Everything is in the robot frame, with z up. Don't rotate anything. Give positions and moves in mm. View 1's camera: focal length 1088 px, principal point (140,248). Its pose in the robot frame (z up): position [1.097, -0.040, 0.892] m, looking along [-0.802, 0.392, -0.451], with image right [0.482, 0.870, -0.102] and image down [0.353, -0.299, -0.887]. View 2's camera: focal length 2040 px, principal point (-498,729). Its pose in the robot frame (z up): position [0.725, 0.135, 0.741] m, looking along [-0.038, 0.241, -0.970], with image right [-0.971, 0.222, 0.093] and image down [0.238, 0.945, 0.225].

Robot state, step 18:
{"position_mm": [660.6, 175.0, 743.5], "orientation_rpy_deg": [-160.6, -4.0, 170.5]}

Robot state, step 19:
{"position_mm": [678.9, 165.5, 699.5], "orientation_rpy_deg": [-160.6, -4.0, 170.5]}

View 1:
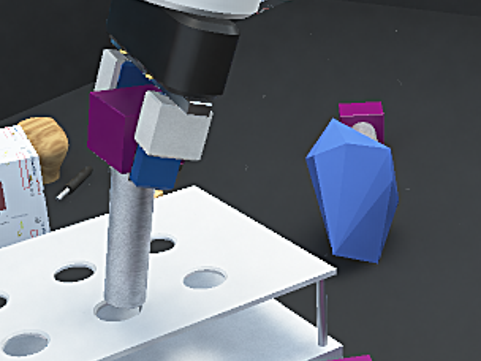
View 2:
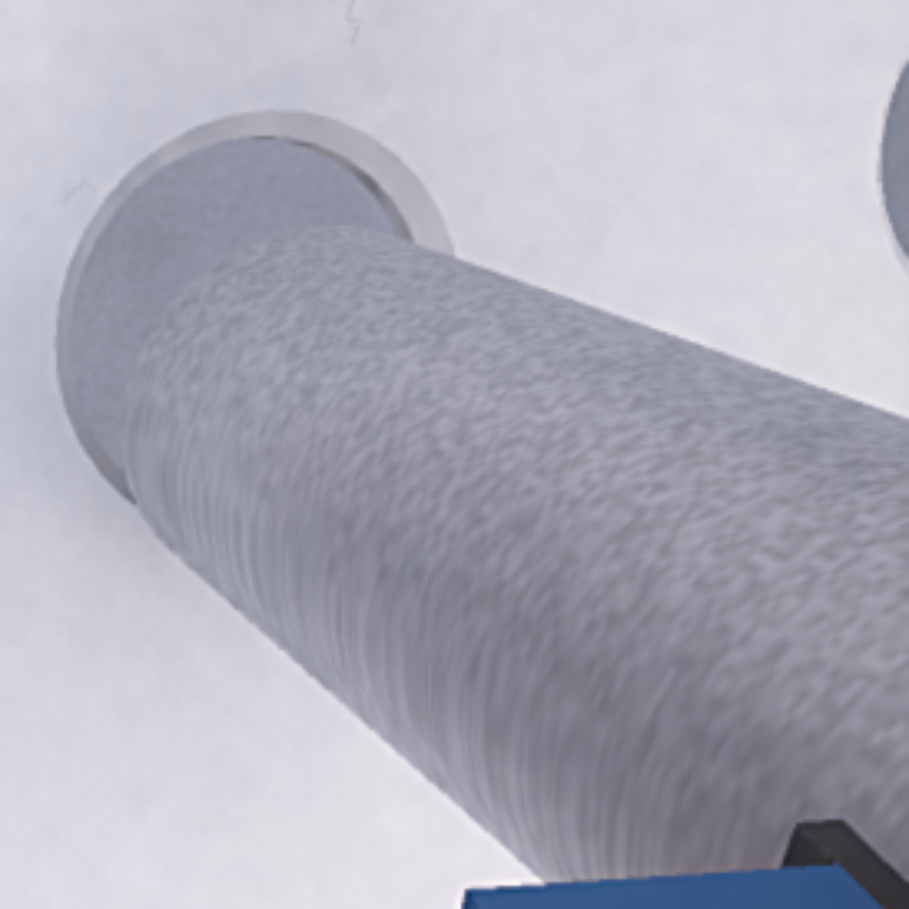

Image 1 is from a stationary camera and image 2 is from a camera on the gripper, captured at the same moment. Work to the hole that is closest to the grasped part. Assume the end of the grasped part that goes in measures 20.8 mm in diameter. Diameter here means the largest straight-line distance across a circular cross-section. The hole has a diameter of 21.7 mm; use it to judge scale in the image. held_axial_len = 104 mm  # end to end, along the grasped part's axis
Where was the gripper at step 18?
[660.6, 175.0, 743.5]
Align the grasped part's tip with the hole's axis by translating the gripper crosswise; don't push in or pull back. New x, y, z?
[678.7, 161.1, 699.5]
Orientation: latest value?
[-160.6, -4.0, 170.5]
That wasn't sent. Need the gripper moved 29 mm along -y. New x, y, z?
[678.9, 136.5, 699.5]
